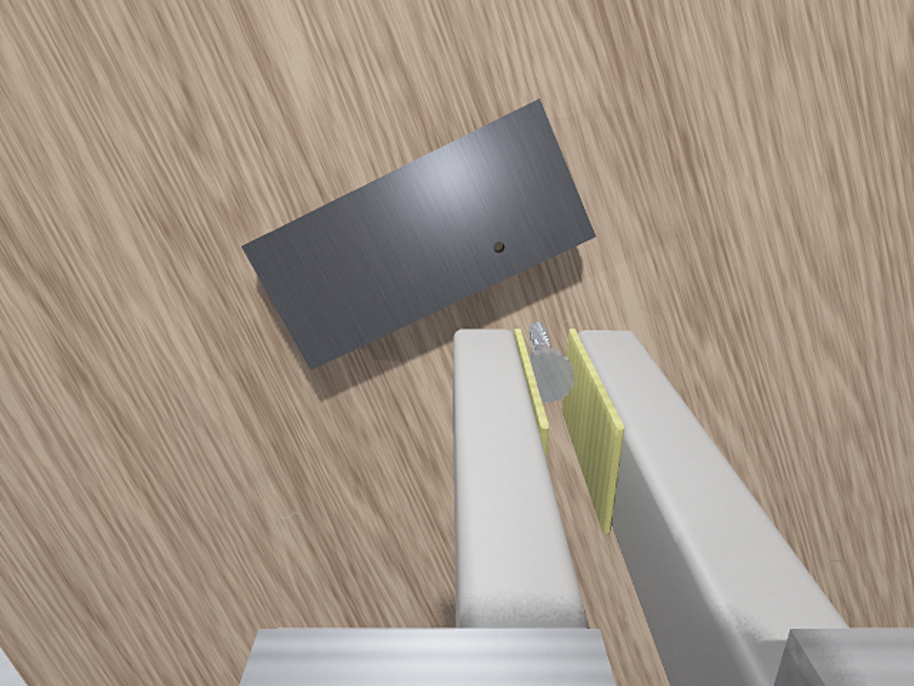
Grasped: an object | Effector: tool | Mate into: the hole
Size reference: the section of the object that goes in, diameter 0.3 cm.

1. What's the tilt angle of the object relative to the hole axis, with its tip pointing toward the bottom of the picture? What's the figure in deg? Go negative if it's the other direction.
+0.1
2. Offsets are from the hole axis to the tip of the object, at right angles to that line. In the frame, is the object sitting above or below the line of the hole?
Below
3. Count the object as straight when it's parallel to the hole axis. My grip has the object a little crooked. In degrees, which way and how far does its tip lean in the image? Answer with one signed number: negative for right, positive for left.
-4.9°
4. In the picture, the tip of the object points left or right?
right
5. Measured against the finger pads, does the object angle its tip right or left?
right
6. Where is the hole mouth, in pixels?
(499, 247)
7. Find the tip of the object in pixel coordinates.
(537, 329)
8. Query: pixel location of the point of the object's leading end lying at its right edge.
(546, 330)
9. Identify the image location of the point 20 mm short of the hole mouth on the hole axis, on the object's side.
(504, 255)
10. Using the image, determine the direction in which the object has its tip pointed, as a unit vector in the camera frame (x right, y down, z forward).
[0.07, -0.26, 0.96]
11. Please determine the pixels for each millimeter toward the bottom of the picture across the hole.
3.3
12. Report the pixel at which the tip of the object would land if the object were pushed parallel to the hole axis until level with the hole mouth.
(497, 259)
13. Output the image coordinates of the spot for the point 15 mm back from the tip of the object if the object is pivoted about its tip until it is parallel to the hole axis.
(551, 354)
